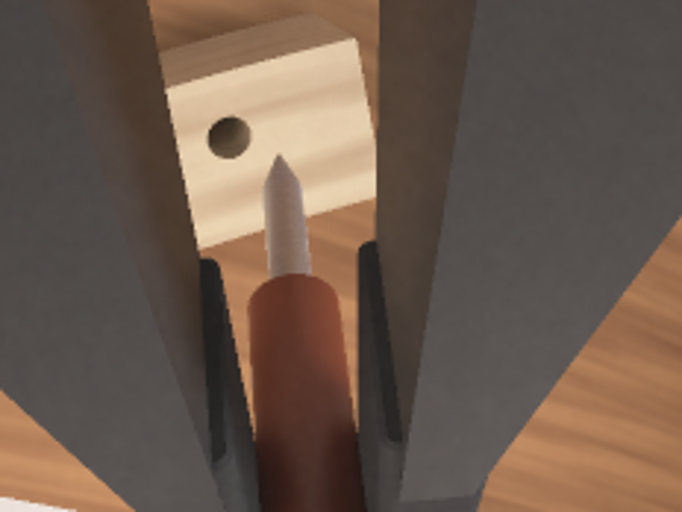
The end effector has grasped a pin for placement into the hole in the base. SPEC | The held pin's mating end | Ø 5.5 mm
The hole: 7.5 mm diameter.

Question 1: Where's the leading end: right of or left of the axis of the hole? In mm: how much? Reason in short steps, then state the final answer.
Leading end at [279, 156], hole at [229, 137]
Gap along the axis ≈ 26.9 mm
Pushed straight in, it lands at [238, 111]
Its miss has a component of 10.1 px right
Scale that way ≈ 6.0 px/mm
Offset = 10.1 / 6.0 = 1.7 mm
Answer: 1.7 mm right
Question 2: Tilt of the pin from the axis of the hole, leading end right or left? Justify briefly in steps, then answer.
Leading end at [279, 156]
50 mm back along its center line: [303, 410]
If it were straight, that would be at [395, 287]
The difference has a component of 85.2 px left
At about 8.74 px/mm, that's 85.2 / 8.74 = 9.7 mm
Its tail end leans asin(9.7 / 50) = 11° that way, so its leading end points right
Answer: Right
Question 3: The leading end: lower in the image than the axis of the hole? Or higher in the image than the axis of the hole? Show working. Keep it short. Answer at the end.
Leading end at [279, 156], hole at [229, 137]
Gap along the axis ≈ 26.9 mm
Pushed straight in, it lands at [238, 111]
Its miss has a component of 24.9 px up in the image
Scale that way ≈ 5.67 px/mm
Offset = 24.9 / 5.67 = 4.4 mm
Answer: Higher
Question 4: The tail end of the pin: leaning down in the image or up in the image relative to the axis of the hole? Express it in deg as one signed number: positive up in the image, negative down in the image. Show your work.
Leading end at [279, 156]
50 mm back along its center line: [303, 410]
If it were straight, that would be at [395, 287]
The difference has a component of 123.5 px down in the image
At about 7.95 px/mm, that's 123.5 / 7.95 = 15.5 mm
Its tail end leans asin(15.5 / 50) = 18° that way, so its leading end points up in the image
Answer: -18
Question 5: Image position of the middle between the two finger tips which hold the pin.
[312, 505]
